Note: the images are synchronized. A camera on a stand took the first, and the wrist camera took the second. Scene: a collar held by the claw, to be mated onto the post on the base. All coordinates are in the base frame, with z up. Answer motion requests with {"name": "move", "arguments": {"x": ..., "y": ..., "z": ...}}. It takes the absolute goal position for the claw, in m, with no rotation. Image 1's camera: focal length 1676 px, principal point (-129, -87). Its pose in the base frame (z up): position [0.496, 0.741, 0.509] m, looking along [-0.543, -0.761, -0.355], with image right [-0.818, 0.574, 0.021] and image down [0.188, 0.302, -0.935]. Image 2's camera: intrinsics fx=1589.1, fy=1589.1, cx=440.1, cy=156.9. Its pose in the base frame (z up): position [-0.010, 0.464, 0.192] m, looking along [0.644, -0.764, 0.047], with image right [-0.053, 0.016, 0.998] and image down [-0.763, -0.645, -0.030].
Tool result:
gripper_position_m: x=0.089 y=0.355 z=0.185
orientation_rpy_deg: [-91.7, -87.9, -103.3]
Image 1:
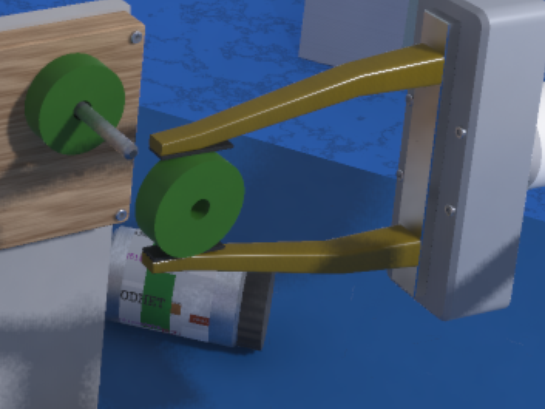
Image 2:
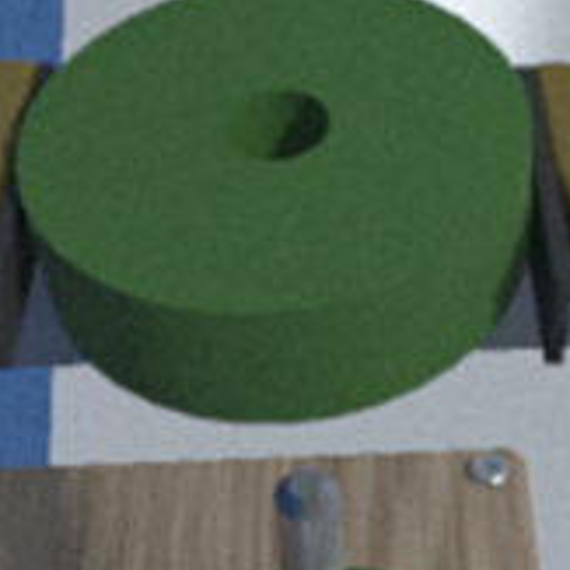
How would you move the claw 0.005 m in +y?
{"name": "move", "arguments": {"x": 0.089, "y": 0.360, "z": 0.185}}
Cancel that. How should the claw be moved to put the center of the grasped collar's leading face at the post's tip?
{"name": "move", "arguments": {"x": 0.083, "y": 0.323, "z": 0.185}}
